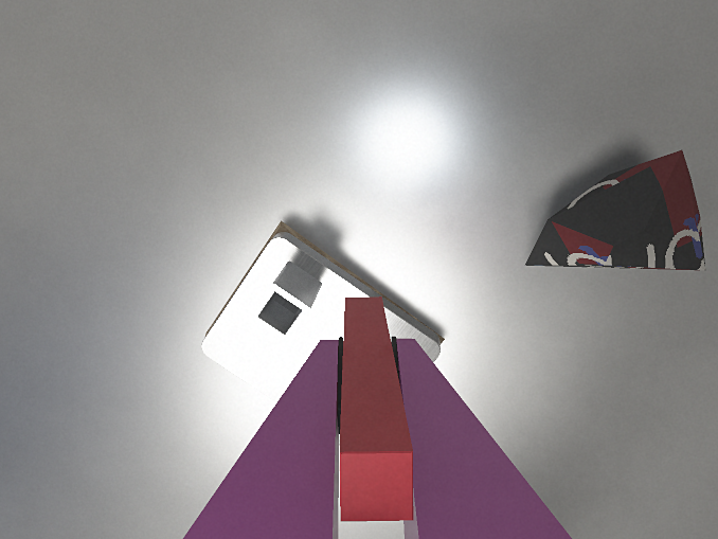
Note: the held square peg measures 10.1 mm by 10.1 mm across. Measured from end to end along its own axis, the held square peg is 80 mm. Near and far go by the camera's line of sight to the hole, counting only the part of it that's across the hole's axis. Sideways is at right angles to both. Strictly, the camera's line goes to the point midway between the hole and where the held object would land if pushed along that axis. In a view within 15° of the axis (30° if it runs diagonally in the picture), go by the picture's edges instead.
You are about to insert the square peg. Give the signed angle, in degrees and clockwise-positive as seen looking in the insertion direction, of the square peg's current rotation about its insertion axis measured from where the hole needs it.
-35°
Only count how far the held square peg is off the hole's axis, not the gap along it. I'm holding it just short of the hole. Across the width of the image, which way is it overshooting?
To the right.
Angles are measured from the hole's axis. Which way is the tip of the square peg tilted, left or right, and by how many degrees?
Left, 4 degrees
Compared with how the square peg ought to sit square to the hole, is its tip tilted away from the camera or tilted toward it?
Away from the camera
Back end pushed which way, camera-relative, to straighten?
Away from the camera.
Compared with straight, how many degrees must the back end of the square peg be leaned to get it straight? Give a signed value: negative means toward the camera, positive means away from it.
+9°
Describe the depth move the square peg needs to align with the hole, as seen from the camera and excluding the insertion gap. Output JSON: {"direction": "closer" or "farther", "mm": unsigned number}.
{"direction": "farther", "mm": 20.4}
